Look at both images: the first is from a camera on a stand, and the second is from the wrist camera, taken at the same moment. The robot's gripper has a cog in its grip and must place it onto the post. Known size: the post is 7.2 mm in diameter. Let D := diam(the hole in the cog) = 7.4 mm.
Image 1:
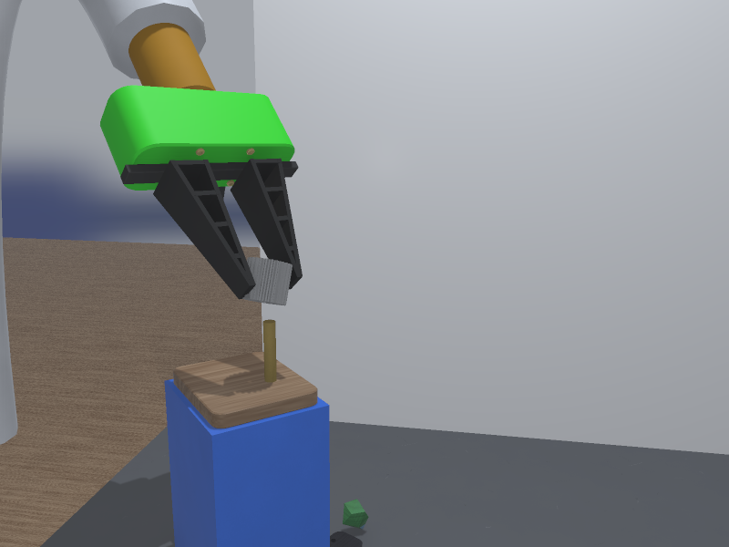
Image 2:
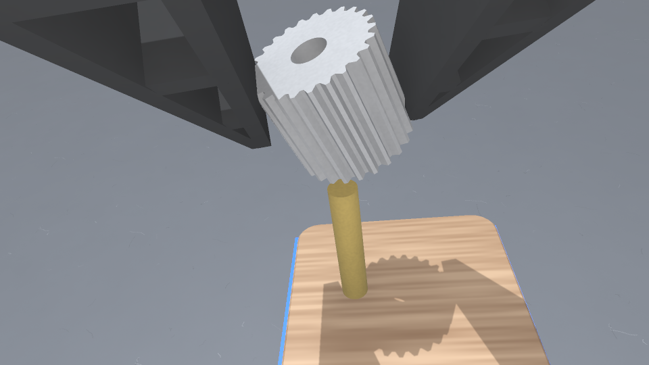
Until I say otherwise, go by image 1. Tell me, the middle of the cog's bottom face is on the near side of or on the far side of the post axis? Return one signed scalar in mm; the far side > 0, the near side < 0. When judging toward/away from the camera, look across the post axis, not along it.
-3.1

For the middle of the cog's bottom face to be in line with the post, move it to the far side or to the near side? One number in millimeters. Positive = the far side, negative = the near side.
3.1

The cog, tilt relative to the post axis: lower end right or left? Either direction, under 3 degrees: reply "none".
Left

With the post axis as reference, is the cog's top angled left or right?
Right

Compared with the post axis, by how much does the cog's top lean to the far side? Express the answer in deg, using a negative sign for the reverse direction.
18

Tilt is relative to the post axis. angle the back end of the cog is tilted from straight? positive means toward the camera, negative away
-18°
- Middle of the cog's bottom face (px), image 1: [263, 301]
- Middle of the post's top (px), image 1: [269, 321]
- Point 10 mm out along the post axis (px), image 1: [268, 304]
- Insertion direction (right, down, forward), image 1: [-0.01, 0.98, 0.21]
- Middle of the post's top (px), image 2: [342, 187]
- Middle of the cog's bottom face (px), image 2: [355, 136]
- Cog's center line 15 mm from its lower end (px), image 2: [327, 85]
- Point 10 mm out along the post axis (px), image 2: [337, 152]
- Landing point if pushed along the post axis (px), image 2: [359, 182]
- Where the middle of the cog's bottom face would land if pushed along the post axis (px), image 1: [263, 323]

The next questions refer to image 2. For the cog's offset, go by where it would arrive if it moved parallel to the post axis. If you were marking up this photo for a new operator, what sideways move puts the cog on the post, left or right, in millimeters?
Left, 4.2 mm

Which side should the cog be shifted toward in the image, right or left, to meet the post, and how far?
Left, 4.2 mm
